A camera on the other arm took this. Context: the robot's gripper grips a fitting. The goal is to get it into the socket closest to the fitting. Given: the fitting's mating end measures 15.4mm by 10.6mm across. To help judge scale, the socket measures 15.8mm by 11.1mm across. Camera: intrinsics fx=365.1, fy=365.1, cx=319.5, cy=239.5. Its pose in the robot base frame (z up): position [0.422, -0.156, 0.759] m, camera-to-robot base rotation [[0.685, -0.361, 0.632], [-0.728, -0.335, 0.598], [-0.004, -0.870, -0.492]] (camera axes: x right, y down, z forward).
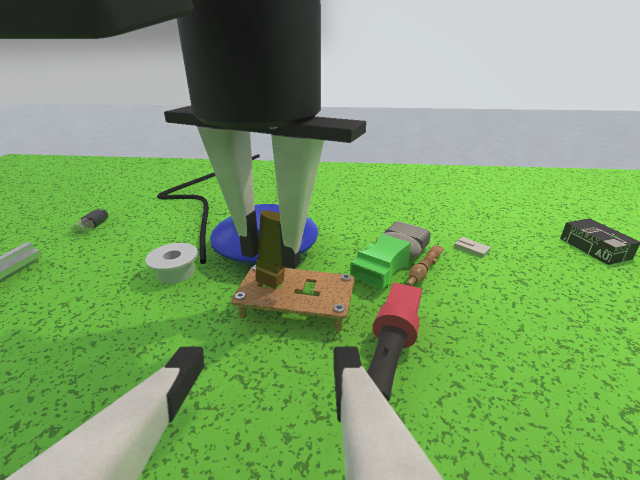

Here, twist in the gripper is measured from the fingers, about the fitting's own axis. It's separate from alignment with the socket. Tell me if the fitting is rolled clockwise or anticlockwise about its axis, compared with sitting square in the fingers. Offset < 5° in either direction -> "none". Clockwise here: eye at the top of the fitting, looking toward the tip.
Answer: none

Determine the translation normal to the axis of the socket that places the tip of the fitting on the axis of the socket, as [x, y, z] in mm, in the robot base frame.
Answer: [1.7, 1.0, 0.0]

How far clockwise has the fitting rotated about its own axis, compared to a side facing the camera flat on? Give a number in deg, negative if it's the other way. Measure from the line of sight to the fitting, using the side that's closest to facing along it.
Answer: 28

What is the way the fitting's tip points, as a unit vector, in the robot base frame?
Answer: [-0.10, 0.11, -0.99]

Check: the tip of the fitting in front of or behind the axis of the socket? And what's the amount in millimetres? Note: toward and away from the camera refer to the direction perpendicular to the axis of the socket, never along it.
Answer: 1.8 mm in front

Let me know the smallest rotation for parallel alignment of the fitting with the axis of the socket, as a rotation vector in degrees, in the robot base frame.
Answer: [-6, -6, 0]

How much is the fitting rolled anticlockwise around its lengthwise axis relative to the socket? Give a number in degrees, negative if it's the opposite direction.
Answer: -14

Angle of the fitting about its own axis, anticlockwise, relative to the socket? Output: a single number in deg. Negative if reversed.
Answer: -14
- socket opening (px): [270, 282]
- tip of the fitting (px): [269, 281]
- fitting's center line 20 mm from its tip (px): [271, 255]
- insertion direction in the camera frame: [0.00, 0.87, 0.49]
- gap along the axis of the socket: 2.3 mm
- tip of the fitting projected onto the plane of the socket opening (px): [269, 284]
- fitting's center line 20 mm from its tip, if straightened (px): [267, 255]
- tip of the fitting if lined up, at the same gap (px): [270, 279]
